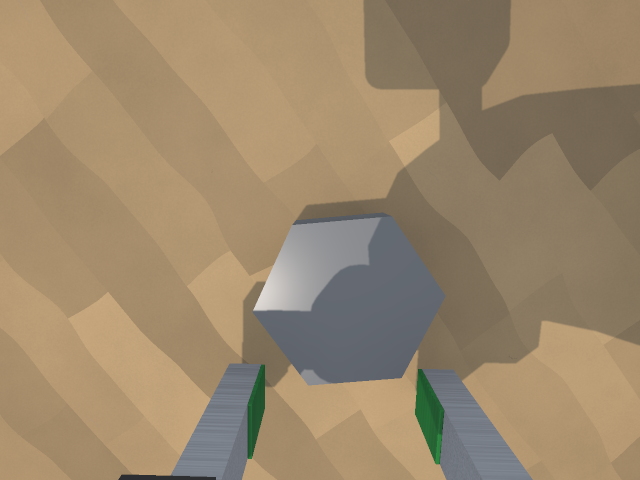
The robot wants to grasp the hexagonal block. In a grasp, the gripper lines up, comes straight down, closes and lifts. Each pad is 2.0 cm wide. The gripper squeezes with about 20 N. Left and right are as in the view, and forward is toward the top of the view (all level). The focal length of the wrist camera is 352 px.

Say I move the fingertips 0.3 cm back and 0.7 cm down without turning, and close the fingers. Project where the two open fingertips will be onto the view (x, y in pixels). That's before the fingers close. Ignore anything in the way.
(268, 384) and (412, 388)

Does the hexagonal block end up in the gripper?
No.

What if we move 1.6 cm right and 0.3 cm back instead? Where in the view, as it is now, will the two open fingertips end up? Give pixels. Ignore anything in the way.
(302, 393) and (453, 397)
